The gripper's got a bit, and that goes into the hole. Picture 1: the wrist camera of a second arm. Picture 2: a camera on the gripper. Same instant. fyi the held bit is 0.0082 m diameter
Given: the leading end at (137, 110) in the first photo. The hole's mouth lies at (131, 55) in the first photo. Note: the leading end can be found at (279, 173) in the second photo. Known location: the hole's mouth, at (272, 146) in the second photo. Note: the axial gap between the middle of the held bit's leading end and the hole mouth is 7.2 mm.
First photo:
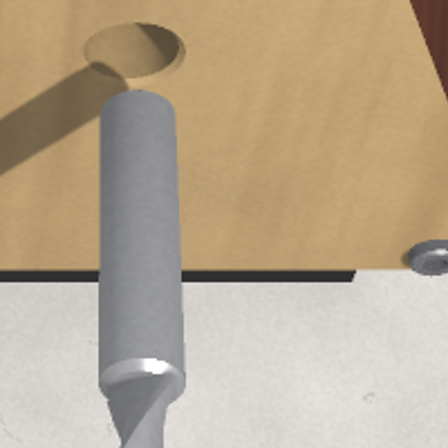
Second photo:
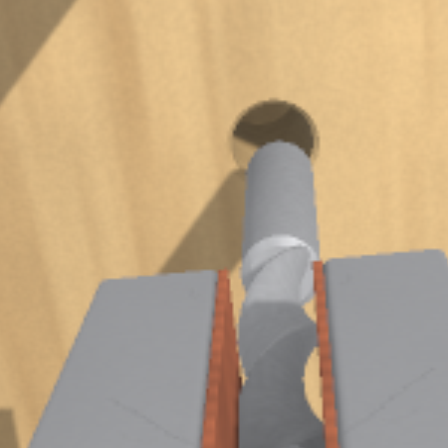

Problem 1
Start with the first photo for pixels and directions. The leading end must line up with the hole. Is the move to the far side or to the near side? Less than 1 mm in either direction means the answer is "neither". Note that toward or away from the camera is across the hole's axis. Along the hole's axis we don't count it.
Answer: neither
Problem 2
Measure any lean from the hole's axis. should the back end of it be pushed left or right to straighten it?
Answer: right
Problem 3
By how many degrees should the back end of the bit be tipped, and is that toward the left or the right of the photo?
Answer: 3°, toward the right.
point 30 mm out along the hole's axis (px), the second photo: (297, 256)
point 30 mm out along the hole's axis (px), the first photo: (154, 294)
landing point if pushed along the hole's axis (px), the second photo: (274, 149)
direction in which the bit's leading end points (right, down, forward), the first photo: [0.07, -0.66, 0.75]
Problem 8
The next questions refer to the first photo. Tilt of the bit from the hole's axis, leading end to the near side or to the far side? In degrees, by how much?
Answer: far side, 9°
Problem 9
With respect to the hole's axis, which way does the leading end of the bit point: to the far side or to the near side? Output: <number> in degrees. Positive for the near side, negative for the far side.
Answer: -9
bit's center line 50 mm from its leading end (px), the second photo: (281, 331)
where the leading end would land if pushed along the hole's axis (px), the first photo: (132, 58)
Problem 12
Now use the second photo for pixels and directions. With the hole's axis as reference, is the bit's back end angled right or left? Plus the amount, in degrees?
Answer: left, 3°
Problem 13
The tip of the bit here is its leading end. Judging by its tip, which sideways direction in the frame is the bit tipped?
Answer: Right
